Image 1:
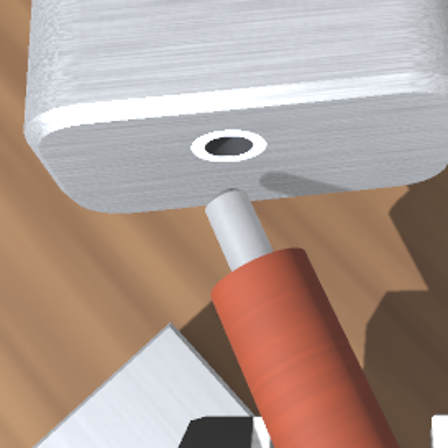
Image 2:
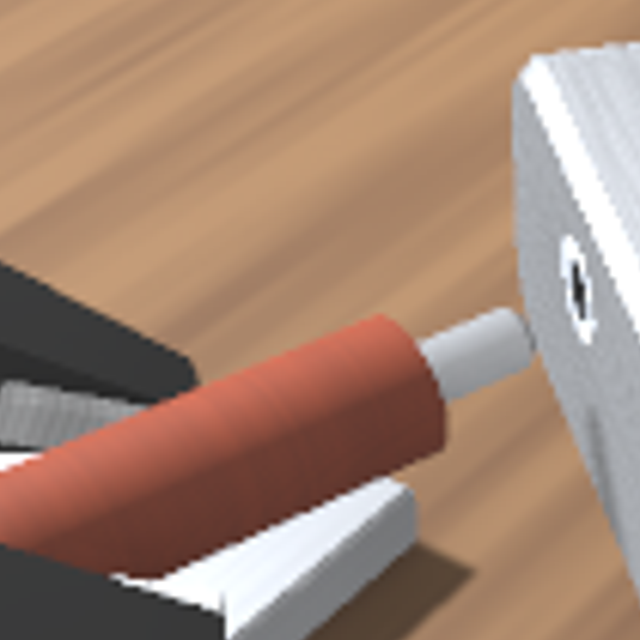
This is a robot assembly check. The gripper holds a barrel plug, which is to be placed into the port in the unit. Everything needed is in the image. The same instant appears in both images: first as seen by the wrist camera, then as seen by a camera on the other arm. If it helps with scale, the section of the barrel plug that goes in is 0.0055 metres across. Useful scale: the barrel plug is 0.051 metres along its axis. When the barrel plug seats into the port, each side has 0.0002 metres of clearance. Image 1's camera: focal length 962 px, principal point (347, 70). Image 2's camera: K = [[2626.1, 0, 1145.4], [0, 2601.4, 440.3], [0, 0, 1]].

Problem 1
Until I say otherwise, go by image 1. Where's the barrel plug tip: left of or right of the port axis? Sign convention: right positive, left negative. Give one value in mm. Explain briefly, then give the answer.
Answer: Tip at (223, 196), port at (229, 146)
Gap along the axis ≈ 4.4 mm
Pushed straight in, it lands at (221, 163)
Its miss has a component of 7.9 px left
Scale that way ≈ 8.19 px/mm
Offset = 7.9 / 8.19 = 1.0 mm
Final answer: -1.0
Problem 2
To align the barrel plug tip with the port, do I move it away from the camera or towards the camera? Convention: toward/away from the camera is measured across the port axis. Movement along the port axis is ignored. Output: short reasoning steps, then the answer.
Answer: Image 1: tip at (223, 196), port at (229, 146)
Image 2: tip at (522, 334), port at (578, 290)
Let g be the gap along the axis, d the offset away from image 1's camera, and s the offset to the right in image 1
s ≈ -1.0 mm
In image 1 it looks 6.2 mm out along the axis: 0.91 g + 0.42 d = 6.2
In image 2 it looks 2.9 mm across the axis (down is positive): 0.7 d + 0.71 s = 2.9
Solving: g = 4.4 mm, d = 5.2 mm
Final answer: towards
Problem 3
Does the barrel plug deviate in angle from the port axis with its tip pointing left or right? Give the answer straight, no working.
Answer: left
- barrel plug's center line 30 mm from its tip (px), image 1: (327, 426)
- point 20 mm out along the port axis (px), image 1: (237, 309)
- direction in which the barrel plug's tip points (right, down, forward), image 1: [-0.44, -0.79, 0.43]
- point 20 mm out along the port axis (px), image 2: (329, 330)
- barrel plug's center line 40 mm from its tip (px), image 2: (65, 532)
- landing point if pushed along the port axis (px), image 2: (574, 325)
